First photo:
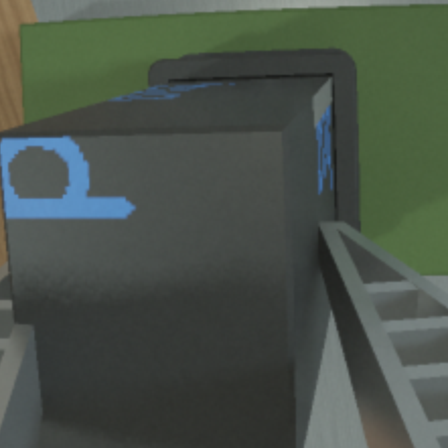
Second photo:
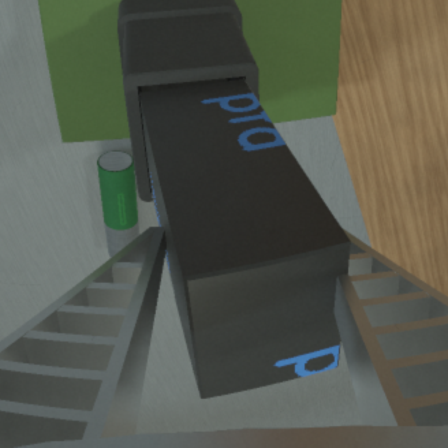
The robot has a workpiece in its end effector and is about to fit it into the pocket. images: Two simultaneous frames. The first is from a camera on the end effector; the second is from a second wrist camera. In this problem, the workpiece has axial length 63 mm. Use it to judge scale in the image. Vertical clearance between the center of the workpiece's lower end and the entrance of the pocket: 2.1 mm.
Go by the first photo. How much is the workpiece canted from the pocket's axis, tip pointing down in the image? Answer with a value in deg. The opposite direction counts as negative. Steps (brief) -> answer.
Tip at [253, 182]
50 mm back along its center line: [180, 273]
If it were straight, that would be at [217, 241]
The difference has a component of 33.7 px down in the image
At about 9.87 px/mm, that's 33.7 / 9.87 = 3.4 mm
Its back end leans asin(3.4 / 50) = 4° that way, so its tip points up in the image
Answer: -4

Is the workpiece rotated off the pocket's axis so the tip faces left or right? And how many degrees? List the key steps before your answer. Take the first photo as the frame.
Tip at [253, 182]
50 mm back along its center line: [180, 273]
If it were straight, that would be at [217, 241]
The difference has a component of 36.8 px left
At about 10.01 px/mm, that's 36.8 / 10.01 = 3.7 mm
Its back end leans asin(3.7 / 50) = 4° that way, so its tip points right
Answer: 4° right
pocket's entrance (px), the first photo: [254, 180]
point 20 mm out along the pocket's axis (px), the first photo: [243, 197]
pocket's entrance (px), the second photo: [195, 138]
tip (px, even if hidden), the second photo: [196, 142]
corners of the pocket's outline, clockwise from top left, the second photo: [137, 86], [245, 76], [248, 182], [150, 193]
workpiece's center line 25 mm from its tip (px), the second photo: [218, 200]
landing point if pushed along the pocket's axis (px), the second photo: [195, 138]
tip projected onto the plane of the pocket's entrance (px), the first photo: [254, 181]

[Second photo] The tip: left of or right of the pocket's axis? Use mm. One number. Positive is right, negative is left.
0.0

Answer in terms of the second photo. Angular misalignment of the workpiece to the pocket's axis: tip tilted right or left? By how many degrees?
5° left

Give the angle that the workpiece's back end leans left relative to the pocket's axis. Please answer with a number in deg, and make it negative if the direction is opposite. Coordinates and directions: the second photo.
-5
